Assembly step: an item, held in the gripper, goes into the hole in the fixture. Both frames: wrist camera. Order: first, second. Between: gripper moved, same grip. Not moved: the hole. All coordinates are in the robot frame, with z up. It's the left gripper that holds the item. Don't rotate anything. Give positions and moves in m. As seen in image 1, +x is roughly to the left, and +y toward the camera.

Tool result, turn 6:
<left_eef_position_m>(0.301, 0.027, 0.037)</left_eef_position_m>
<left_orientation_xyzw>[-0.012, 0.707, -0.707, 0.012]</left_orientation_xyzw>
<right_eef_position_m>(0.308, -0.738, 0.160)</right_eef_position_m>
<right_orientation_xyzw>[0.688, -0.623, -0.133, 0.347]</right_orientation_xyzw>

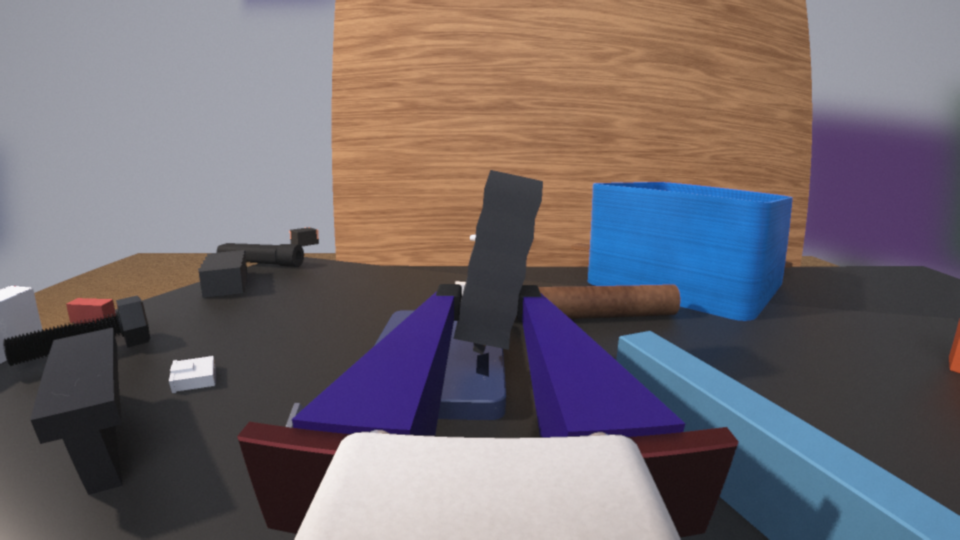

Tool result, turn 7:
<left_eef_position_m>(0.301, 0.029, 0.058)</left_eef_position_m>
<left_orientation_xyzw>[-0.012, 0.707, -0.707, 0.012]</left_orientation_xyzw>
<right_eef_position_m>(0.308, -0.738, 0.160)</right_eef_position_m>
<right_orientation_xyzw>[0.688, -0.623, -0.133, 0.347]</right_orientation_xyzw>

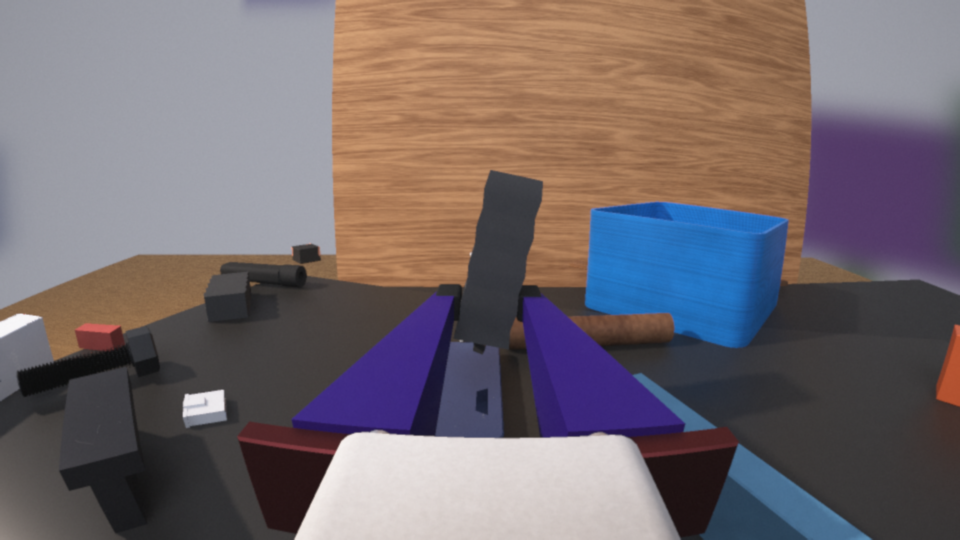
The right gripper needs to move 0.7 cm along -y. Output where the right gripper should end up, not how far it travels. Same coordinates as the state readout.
(0.308, -0.745, 0.160)
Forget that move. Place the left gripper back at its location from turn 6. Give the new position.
(0.301, 0.027, 0.037)
